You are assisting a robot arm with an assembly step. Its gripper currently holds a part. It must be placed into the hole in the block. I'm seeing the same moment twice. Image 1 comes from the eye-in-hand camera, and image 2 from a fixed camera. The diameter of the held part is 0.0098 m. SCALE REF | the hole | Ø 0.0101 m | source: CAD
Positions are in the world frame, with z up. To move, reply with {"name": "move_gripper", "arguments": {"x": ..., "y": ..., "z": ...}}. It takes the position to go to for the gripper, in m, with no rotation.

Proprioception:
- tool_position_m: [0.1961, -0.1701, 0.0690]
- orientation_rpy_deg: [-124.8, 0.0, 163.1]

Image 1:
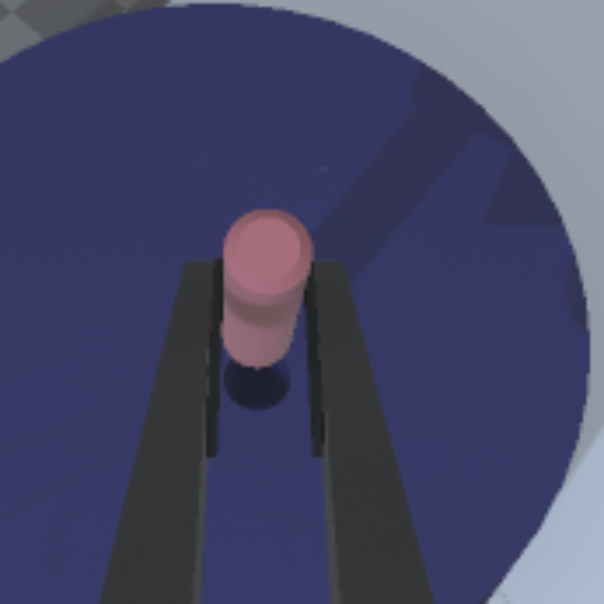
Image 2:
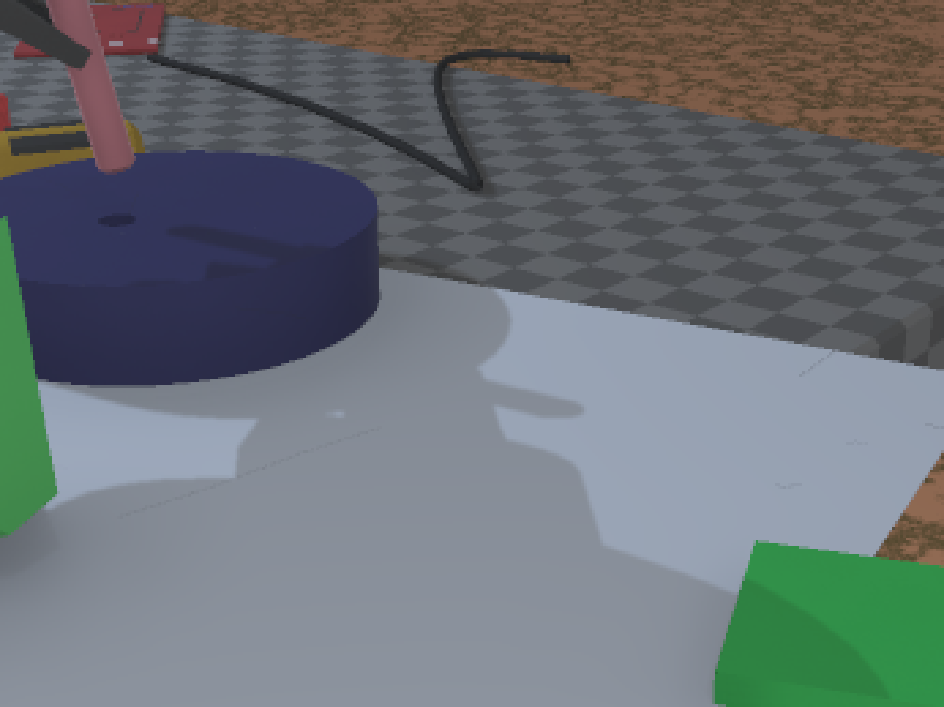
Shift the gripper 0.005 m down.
{"name": "move_gripper", "arguments": {"x": 0.1961, "y": -0.1701, "z": 0.0640}}
